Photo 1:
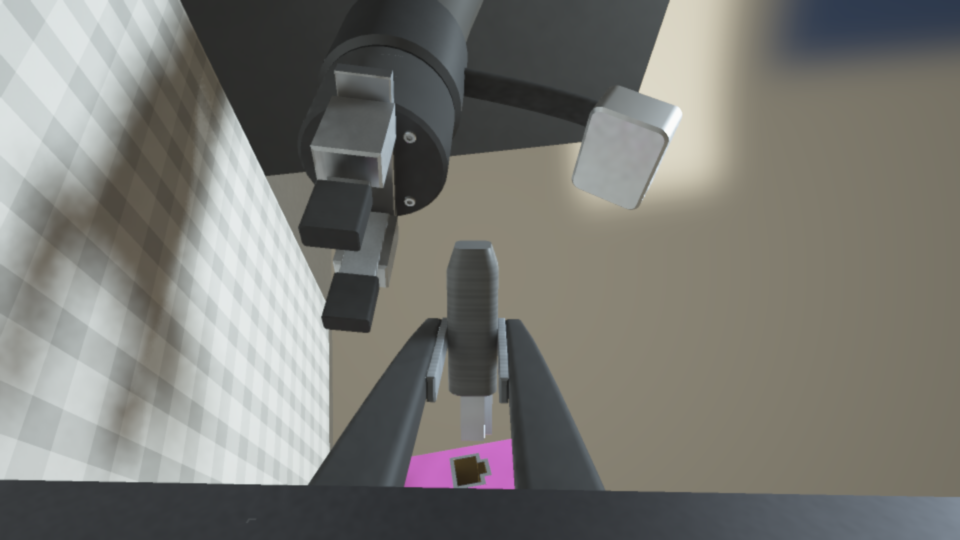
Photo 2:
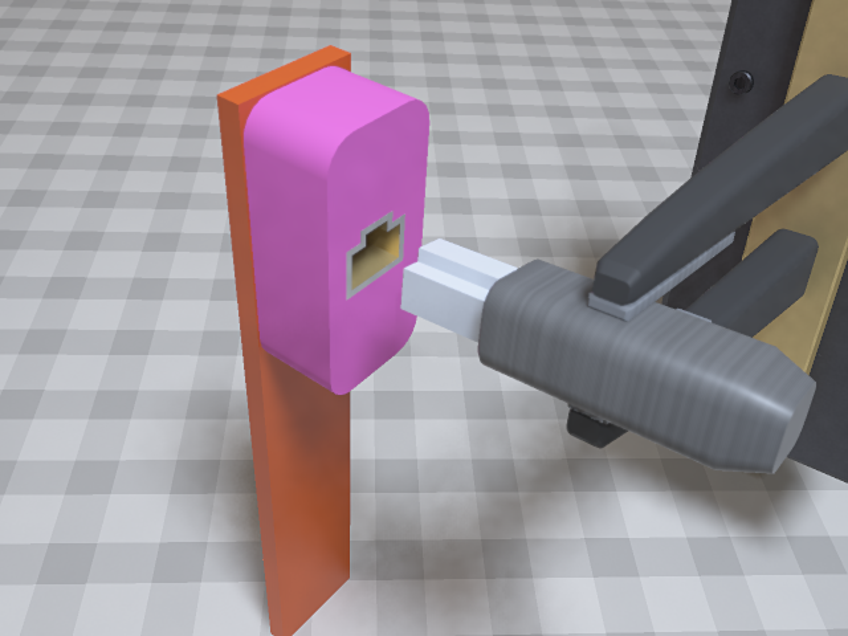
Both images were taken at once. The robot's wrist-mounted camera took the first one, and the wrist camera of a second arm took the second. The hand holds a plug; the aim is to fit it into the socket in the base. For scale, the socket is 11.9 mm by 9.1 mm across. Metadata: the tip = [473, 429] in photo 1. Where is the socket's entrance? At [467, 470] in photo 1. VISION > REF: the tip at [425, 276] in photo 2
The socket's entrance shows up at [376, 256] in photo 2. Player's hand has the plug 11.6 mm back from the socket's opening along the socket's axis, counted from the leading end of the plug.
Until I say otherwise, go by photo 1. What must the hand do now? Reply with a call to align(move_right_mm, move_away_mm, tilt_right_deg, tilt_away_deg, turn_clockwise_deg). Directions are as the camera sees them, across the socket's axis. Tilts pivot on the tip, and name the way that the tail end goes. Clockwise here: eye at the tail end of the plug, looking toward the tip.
align(-3.3, -2.7, -6, -1, -10)
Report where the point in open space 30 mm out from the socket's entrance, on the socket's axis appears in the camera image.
[455, 379]
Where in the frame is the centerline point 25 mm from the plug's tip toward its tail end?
[473, 351]
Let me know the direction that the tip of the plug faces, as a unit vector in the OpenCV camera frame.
[0.00, 0.97, 0.26]
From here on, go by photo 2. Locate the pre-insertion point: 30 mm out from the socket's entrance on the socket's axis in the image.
[534, 337]
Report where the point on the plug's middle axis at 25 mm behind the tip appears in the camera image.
[570, 335]
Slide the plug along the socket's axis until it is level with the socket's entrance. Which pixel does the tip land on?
[366, 245]
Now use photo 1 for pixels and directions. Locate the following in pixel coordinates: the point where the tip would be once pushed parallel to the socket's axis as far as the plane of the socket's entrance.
[477, 463]
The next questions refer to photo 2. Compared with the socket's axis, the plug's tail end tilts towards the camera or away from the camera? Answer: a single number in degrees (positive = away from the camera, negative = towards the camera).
-4.2
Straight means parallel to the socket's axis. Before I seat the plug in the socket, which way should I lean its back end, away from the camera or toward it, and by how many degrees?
Away from the camera, by 4.2 degrees.
